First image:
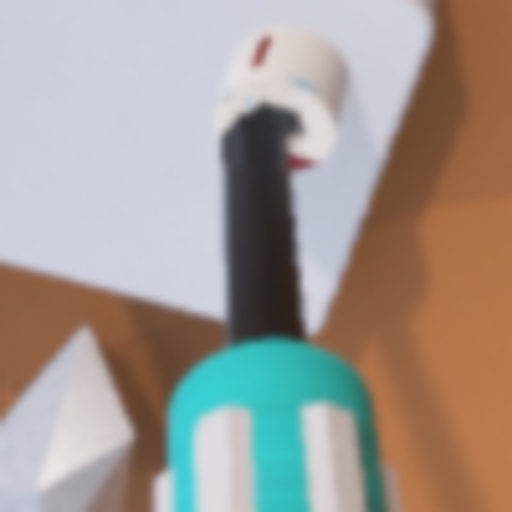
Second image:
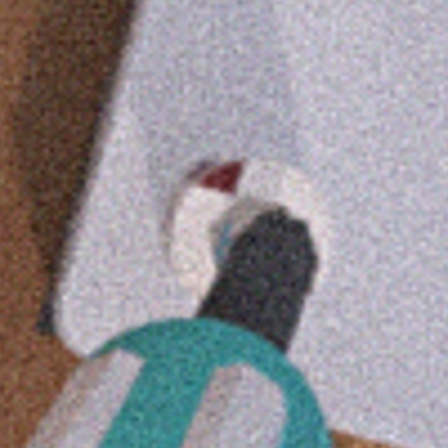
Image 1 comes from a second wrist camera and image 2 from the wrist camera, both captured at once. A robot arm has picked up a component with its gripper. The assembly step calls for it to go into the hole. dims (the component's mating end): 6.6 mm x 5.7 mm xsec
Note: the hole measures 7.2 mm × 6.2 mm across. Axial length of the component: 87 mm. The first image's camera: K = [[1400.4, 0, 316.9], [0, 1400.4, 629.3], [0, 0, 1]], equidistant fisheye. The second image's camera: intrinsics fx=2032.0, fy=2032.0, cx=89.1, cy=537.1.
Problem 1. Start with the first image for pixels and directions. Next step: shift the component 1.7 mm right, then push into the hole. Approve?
Not yet. Swing the component's rear end 11° left and 13° away from the camera, pivoting on its tip. Roll it 5° clockwise, as seen from its rear end. Then make that move, and slide it straight in.
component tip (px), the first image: (254, 134)
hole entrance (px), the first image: (274, 127)
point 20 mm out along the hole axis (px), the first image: (230, 271)
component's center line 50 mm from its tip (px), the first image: (277, 504)
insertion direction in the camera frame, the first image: [0.18, -0.87, 0.46]
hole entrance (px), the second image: (252, 240)
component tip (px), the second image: (277, 249)
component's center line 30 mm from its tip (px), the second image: (219, 385)
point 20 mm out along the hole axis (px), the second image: (291, 276)
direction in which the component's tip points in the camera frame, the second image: [0.20, -0.40, 0.89]
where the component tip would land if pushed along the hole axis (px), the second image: (274, 246)
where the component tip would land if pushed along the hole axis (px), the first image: (257, 123)
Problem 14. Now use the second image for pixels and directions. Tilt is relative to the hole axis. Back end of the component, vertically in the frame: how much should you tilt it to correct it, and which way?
9°, up
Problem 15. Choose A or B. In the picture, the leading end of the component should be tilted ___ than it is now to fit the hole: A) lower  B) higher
A
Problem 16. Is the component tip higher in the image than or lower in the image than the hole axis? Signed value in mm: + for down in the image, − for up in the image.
0.5
